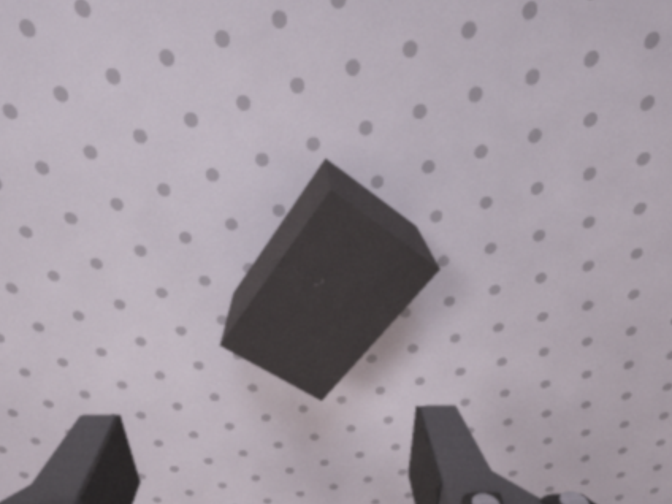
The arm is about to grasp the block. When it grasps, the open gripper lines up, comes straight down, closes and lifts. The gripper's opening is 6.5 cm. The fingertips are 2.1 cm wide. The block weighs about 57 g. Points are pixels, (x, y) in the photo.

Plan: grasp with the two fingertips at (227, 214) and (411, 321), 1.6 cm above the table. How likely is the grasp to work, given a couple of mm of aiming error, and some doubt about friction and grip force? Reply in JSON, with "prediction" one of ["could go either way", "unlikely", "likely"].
{"prediction": "likely"}
